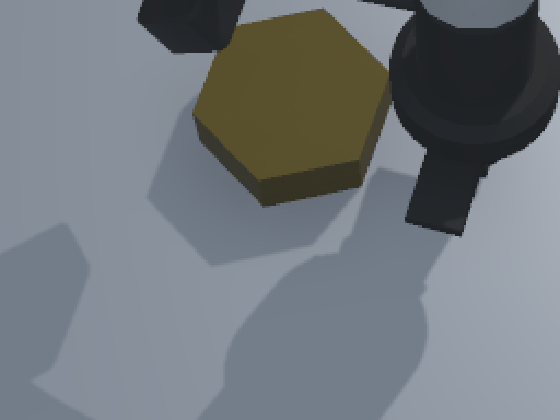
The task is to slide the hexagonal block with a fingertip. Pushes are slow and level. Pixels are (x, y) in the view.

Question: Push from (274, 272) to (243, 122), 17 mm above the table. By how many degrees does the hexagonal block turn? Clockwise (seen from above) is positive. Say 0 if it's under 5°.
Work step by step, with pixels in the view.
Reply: In the view, it goes mostly up.
The center of mass is at (294, 107). Projected to the push's height, it's at (293, 102).
The push's line passes left of the center of mass.
Pushing up, left of the center of mass, turns it clockwise.
Answer: 31
